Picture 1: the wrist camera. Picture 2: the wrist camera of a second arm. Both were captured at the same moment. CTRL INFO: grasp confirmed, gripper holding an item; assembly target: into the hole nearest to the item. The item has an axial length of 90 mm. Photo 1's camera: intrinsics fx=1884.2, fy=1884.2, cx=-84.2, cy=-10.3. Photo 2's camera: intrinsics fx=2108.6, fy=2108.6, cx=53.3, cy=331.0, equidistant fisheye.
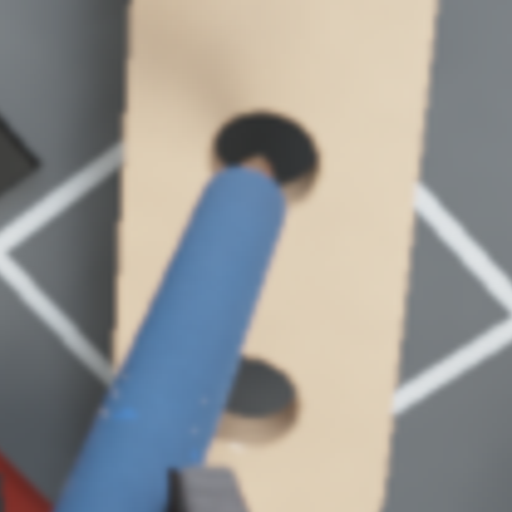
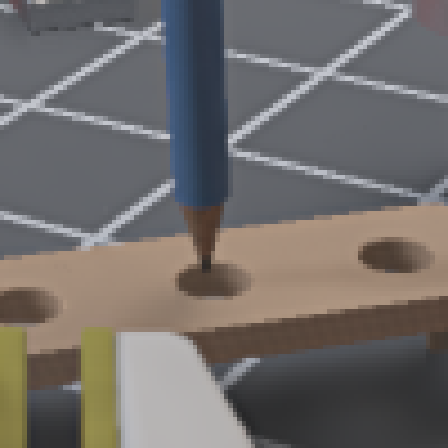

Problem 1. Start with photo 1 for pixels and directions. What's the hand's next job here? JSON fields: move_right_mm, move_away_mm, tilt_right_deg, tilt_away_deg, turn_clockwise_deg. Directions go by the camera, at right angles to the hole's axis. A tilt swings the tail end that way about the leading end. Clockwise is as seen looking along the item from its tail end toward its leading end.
{"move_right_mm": 0.2, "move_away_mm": 1.3, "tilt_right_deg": 5, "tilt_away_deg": 3, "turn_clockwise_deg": 0}
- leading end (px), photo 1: [262, 158]
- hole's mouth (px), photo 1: [263, 162]
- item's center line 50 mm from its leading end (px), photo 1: [177, 371]
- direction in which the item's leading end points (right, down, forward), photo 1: [0.31, -0.27, 0.91]
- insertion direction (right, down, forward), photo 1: [0.22, -0.34, 0.91]
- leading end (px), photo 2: [205, 271]
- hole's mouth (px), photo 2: [213, 279]
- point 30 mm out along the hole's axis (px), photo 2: [213, 101]
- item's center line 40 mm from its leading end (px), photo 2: [194, 42]
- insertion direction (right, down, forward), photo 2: [0.04, 0.87, 0.49]
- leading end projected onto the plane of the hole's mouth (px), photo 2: [205, 280]
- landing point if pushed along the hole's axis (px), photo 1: [263, 151]
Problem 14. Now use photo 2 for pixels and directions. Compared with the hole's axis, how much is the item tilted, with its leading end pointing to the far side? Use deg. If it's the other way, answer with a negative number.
6
